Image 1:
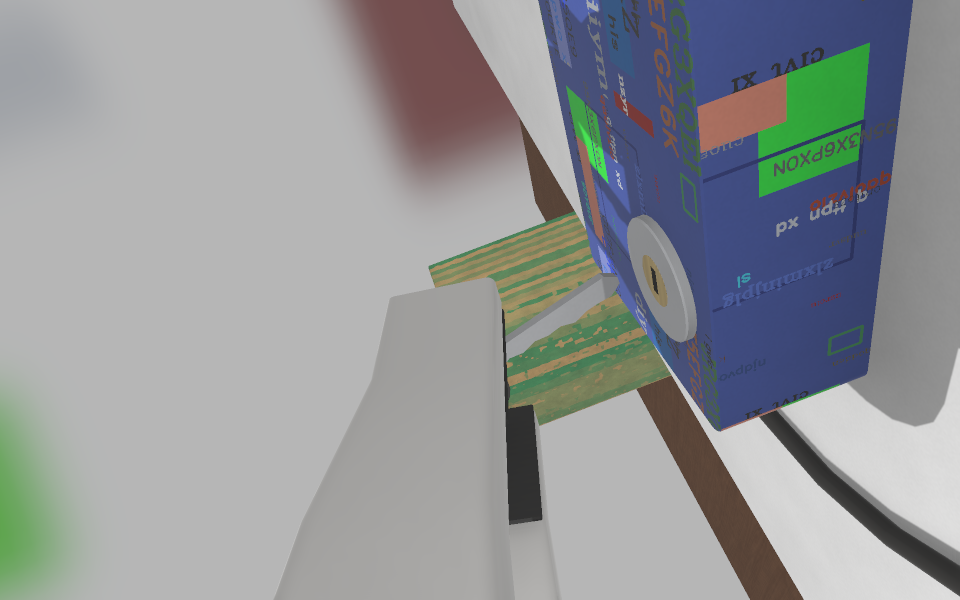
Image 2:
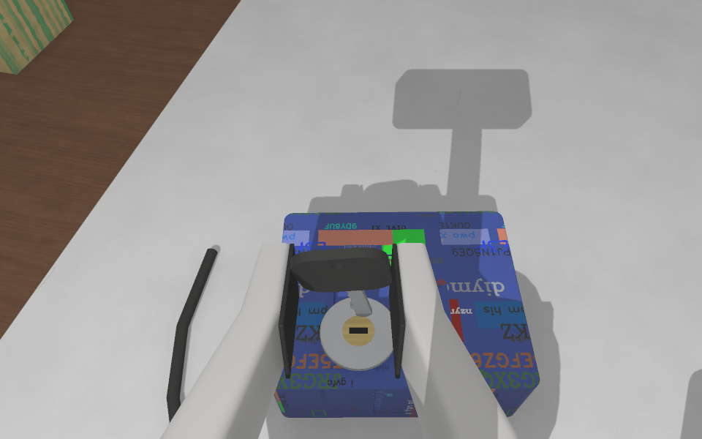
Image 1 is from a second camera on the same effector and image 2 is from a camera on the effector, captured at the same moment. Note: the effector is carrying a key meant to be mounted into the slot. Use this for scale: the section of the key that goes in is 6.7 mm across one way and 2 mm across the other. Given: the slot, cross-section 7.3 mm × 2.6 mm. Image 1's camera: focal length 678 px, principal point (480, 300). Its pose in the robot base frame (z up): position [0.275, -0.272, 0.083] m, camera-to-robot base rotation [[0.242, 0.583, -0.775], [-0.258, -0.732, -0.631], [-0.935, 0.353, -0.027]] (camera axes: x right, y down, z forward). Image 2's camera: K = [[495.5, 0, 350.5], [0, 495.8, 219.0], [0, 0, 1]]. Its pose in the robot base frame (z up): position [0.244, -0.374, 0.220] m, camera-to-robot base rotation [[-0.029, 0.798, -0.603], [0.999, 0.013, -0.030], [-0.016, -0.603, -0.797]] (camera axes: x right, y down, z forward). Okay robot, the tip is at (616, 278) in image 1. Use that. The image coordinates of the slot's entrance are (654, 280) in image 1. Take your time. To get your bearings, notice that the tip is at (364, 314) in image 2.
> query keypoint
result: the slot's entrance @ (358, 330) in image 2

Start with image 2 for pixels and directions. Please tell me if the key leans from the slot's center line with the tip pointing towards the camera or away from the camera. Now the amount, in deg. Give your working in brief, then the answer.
Tip at (364, 314)
50 mm back along its center line: (341, 269)
If it were straight, that would be at (365, 239)
The difference has a component of 27.3 px towards the camera
At about 2.83 px/mm, that's 27.3 / 2.83 = 9.6 mm
Its rear end leans asin(9.6 / 50) = 11° that way, so its tip points away from the camera
So: 11° away

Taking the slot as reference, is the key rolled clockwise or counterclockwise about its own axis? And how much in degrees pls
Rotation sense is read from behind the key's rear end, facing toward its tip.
0°

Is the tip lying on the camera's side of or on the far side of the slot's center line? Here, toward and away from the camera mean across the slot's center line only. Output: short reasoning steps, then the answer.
Image 2: tip at (364, 314), slot at (358, 330)
Image 1: tip at (616, 278), slot at (654, 280)
Let g be the gap along the axis, d the offset away from image 2's camera, and s the offset to the right in image 2
s ≈ 2.2 mm
In image 2 it looks 6.1 mm out along the axis: 0.41 g + 0.91 d - 0.01 s = 6.1
In image 1 it looks 7.8 mm out along the axis: 0.96 g + 0.2 d - 0.18 s = 7.8
Solving: g = 7.9 mm, d = 3.2 mm
So: far side

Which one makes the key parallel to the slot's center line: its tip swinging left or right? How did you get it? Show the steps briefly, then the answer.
Tip at (364, 314)
50 mm back along its center line: (341, 269)
If it were straight, that would be at (365, 239)
The difference has a component of 22.9 px left
At about 3.37 px/mm, that's 22.9 / 3.37 = 6.8 mm
Its rear end leans asin(6.8 / 50) = 8° that way, so its tip points right
So: left
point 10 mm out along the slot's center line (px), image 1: (614, 296)
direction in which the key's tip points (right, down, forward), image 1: [0.83, -0.55, 0.09]
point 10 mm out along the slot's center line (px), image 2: (358, 319)
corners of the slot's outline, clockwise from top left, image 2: (349, 327), (367, 327), (367, 333), (349, 333)
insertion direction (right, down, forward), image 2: [0.02, 0.60, 0.80]
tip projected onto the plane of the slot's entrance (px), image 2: (364, 323)
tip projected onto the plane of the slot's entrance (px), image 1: (647, 266)

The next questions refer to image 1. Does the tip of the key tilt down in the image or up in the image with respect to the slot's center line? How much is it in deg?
13° up

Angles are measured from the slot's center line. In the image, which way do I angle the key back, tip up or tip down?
Tip down
